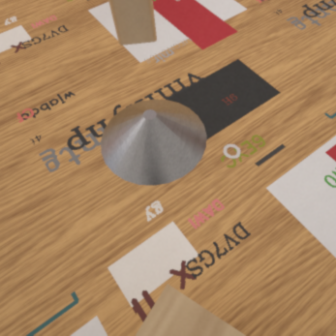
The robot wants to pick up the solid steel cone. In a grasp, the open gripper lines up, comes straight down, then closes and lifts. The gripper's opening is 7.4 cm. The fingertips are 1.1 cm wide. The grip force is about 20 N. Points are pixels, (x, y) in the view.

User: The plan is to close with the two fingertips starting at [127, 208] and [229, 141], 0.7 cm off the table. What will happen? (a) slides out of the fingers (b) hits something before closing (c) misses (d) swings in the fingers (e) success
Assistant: c
